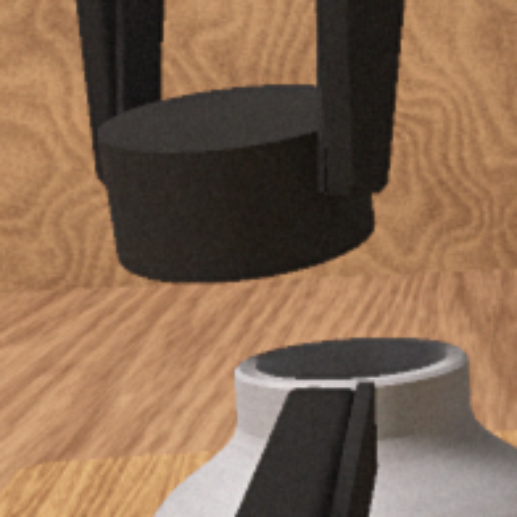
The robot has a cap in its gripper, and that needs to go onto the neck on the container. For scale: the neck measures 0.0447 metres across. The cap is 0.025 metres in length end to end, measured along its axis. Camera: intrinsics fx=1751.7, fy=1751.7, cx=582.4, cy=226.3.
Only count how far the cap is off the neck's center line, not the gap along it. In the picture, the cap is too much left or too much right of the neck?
Too much left

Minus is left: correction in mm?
18.5 mm

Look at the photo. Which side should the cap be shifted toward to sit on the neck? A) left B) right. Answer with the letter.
B

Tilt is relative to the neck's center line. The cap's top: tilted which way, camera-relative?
Toward the camera.

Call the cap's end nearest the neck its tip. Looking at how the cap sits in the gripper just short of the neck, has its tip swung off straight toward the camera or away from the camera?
Its tip has swung 10.0° away from the camera.

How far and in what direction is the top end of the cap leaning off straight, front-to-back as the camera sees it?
10.0° toward the camera

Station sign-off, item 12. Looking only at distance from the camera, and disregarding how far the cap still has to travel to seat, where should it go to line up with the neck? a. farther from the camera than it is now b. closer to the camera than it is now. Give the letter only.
b

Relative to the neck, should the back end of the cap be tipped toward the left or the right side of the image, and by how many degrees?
Toward the right side, 3.8 degrees

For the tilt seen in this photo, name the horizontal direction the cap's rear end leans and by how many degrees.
Left, 3.8°
